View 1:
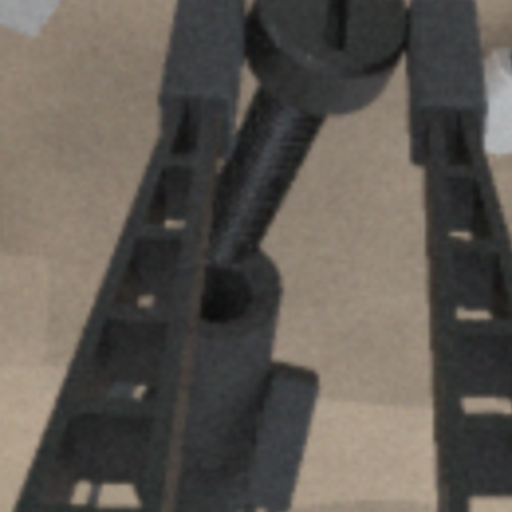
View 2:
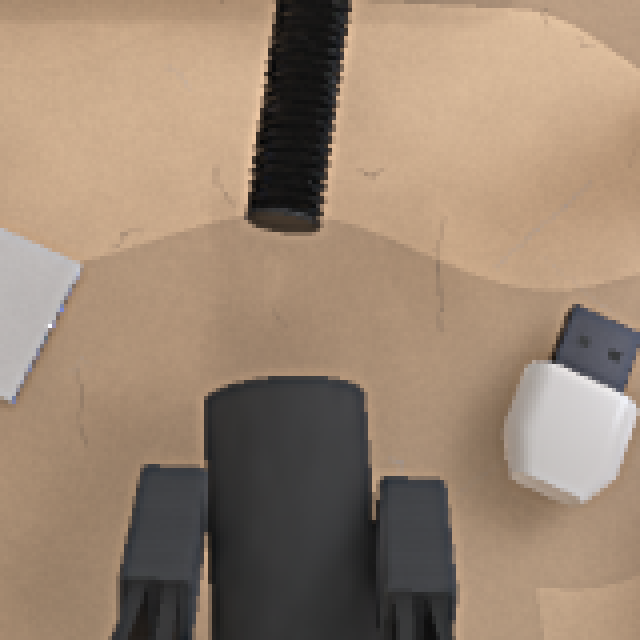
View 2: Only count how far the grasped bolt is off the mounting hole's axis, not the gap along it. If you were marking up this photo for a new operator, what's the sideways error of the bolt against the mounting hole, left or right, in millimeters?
Right, 1 mm
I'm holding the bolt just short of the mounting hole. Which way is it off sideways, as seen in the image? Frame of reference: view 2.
Right.
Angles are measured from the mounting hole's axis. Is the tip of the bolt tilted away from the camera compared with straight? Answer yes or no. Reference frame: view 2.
yes
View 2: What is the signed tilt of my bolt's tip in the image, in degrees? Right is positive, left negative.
-11°
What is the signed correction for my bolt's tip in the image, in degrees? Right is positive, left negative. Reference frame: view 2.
11°
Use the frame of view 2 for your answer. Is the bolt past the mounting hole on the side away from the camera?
No
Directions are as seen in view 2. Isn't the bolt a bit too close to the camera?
Yes
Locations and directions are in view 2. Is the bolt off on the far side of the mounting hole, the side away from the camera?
No
